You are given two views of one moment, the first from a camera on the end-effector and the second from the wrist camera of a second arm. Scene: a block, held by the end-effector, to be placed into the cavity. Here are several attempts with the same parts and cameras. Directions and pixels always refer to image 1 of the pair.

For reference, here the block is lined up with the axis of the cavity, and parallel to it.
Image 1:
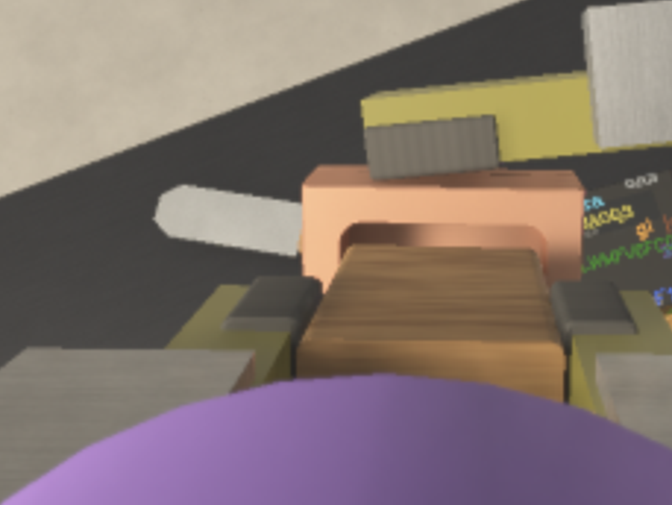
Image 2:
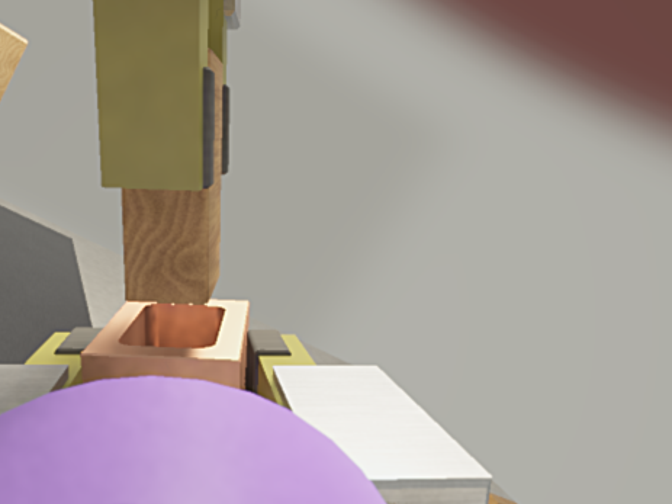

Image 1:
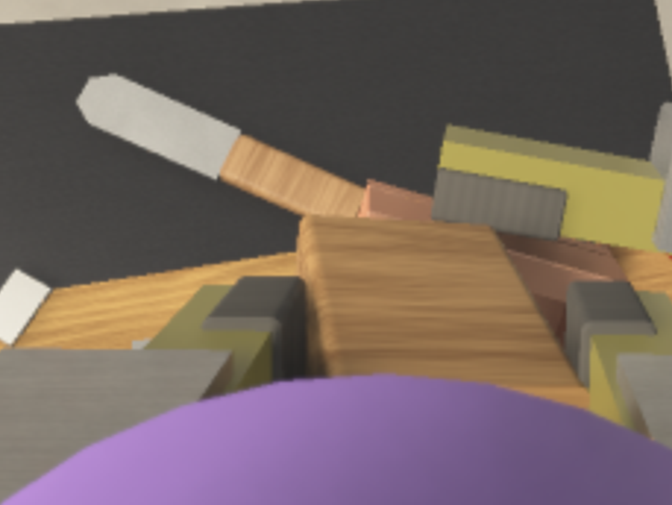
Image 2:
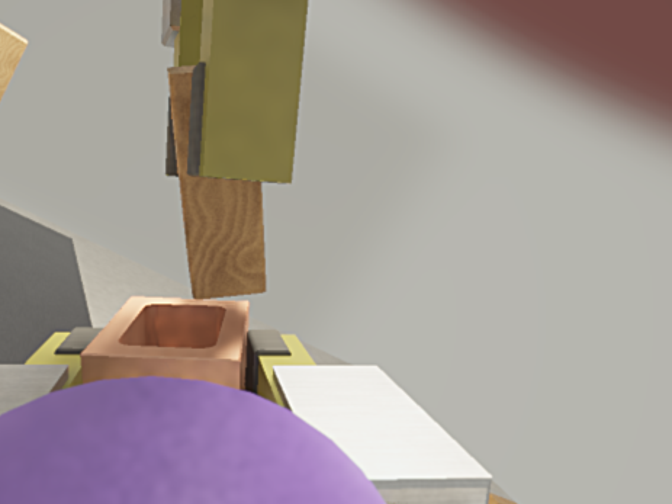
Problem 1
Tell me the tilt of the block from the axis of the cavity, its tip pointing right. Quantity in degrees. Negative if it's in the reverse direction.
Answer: -6

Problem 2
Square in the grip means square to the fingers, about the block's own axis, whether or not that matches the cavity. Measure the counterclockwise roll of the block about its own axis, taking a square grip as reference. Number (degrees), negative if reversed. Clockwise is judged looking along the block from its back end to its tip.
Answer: -7

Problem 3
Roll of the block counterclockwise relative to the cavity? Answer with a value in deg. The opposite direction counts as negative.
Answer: 11

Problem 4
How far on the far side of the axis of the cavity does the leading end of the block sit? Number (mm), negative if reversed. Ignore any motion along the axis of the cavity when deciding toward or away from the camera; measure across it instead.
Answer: -16
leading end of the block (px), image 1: (394, 276)
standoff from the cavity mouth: 9 mm

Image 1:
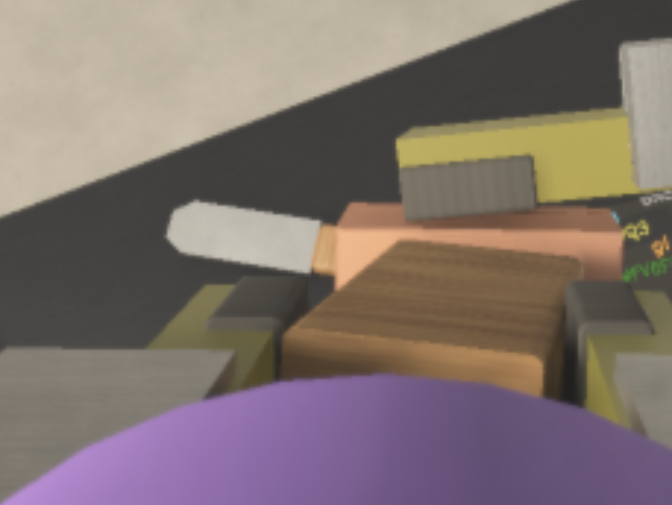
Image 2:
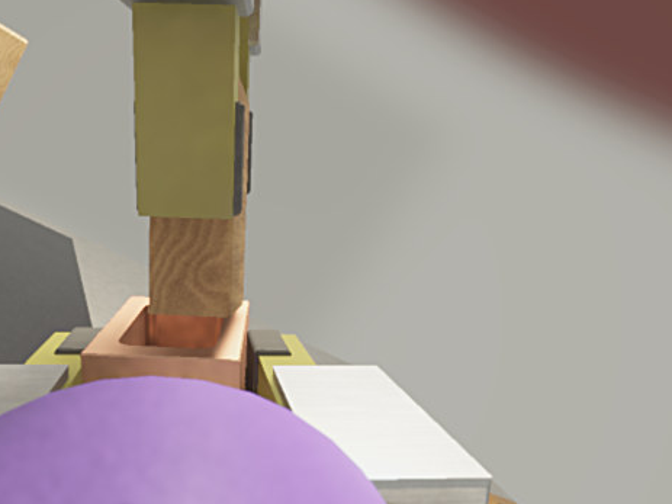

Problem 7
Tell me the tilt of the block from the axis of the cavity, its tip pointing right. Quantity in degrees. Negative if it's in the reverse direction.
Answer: 10

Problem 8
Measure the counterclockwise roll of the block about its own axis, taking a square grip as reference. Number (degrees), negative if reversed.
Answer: -3

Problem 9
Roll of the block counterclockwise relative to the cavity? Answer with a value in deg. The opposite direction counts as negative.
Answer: -3

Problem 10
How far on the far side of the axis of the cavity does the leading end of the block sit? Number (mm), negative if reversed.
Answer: -6
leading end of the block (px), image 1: (483, 306)
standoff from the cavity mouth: 4 mm

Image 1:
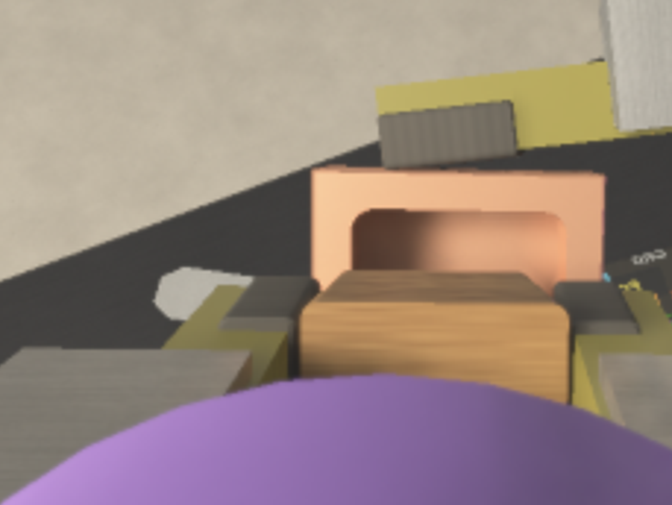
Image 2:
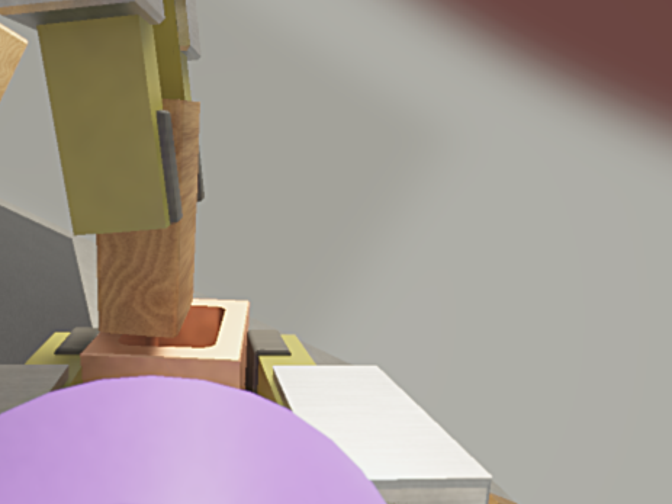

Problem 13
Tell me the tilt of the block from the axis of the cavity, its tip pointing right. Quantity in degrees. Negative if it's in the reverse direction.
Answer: -2

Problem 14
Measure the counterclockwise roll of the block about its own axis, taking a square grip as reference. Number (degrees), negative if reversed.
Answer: 0

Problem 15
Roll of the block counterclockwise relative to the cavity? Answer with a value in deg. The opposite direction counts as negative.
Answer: 0

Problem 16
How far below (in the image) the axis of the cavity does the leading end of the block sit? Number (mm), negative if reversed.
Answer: 8
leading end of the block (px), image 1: (433, 330)
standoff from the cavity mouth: 1 mm
